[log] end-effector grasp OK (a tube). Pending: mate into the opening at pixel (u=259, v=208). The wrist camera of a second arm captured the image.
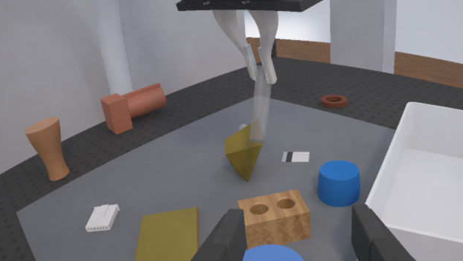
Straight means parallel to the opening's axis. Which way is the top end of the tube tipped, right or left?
It's tipped right.

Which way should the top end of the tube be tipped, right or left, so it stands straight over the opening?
It should be tipped left.

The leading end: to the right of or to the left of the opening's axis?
Right

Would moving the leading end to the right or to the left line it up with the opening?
Left

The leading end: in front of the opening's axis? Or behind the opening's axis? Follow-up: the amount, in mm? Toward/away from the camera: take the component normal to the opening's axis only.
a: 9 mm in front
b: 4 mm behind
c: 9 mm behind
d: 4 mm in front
c

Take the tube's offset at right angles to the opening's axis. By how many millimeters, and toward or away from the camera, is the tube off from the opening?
9 mm away from the camera.

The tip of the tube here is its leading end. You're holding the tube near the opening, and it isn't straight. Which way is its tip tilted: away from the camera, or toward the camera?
toward

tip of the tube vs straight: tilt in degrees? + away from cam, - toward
-12.3°
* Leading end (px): (257, 140)
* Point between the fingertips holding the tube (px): (264, 80)
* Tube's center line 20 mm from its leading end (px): (260, 111)
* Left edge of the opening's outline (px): (250, 209)
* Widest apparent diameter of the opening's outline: 18 px
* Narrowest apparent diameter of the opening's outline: 11 px
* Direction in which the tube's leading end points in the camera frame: [-0.12, 0.93, 0.34]
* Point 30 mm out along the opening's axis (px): (254, 171)
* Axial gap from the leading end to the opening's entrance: 48 mm
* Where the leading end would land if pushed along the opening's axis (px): (263, 200)
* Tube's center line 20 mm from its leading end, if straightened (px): (254, 112)
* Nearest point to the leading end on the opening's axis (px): (251, 147)
